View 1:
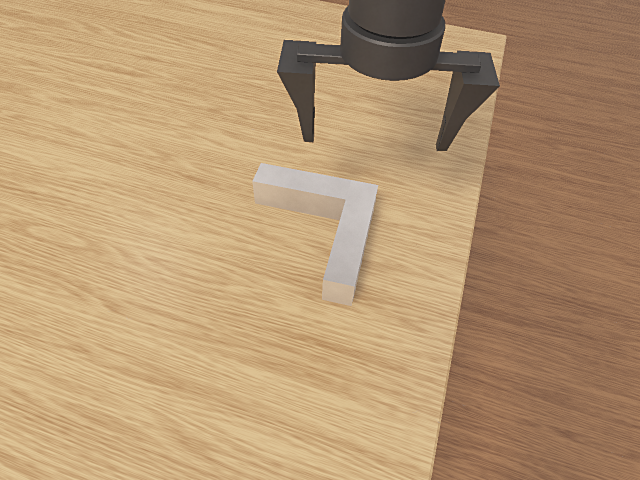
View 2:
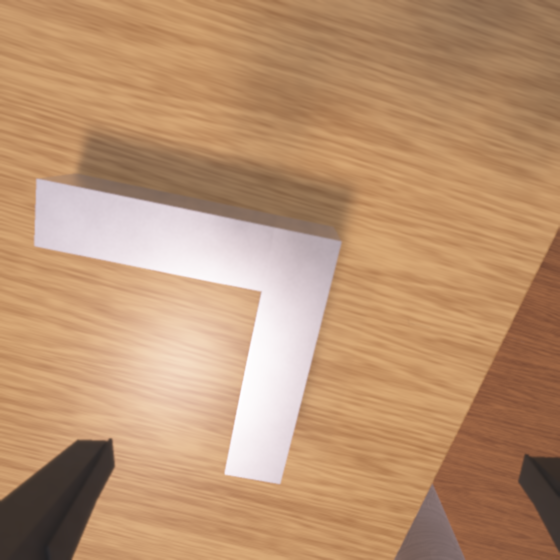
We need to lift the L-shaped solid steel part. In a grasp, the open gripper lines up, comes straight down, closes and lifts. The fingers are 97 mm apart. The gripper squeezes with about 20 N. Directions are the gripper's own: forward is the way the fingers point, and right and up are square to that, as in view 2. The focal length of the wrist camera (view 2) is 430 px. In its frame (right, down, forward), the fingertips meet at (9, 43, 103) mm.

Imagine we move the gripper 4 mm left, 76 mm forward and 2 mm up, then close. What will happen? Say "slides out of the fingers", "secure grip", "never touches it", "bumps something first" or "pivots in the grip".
never touches it

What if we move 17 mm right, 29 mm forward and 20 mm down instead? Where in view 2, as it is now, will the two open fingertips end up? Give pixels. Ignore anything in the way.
(207, 444) and (512, 456)

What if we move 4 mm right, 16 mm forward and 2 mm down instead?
(151, 418) and (504, 431)

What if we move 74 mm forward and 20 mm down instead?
(186, 371) and (418, 379)
